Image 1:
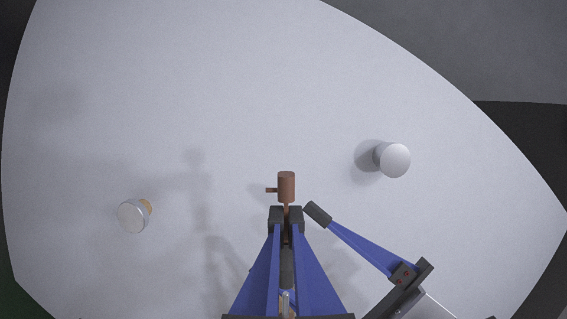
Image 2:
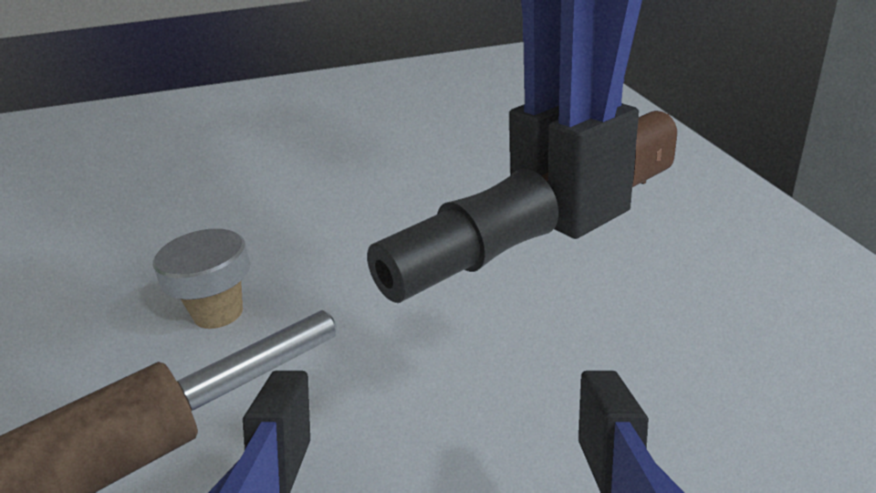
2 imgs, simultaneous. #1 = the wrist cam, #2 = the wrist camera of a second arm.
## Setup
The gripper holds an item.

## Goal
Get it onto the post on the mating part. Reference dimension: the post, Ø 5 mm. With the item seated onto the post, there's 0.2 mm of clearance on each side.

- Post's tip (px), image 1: [285, 293]
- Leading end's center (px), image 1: [285, 284]
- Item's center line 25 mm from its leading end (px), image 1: [285, 253]
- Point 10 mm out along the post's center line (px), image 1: [285, 282]
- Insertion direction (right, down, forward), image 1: [0.00, 0.98, 0.20]
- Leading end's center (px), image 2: [384, 274]
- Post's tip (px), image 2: [330, 322]
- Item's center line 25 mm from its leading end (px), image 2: [493, 221]
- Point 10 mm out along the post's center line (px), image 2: [381, 296]
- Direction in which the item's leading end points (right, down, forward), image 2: [-0.78, 0.38, -0.50]
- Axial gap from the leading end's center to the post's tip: 11.3 mm
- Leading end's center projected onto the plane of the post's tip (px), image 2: [326, 302]
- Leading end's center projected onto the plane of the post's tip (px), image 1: [285, 296]
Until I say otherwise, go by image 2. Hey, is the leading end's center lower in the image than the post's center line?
No
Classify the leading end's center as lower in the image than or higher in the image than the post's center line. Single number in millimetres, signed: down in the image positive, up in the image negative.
-3.2
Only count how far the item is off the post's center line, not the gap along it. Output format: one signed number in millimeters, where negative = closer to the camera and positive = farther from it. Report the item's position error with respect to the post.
-2.4
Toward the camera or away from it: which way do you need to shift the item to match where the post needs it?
Away
